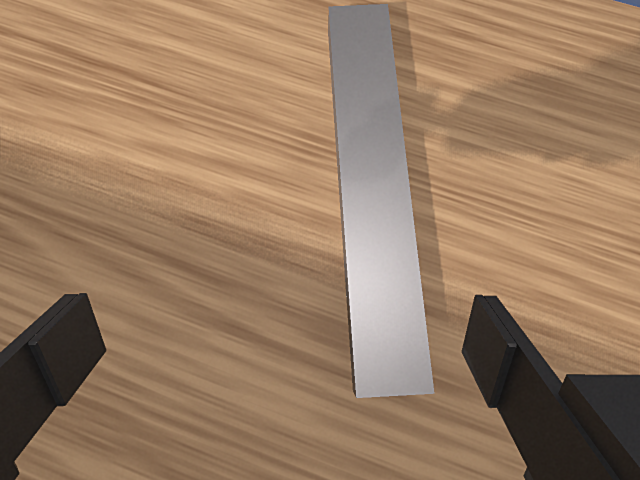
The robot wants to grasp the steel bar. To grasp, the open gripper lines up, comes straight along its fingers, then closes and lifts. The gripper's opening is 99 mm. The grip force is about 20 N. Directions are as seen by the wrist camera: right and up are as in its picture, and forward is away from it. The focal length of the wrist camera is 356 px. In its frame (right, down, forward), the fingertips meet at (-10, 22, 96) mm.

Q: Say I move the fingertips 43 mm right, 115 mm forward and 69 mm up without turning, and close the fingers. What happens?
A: It's held firmly, and lifts cleanly.

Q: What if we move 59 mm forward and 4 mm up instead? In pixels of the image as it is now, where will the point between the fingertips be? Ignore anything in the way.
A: (296, 281)

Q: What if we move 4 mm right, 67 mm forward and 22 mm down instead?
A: (306, 337)

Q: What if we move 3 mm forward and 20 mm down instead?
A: (283, 393)
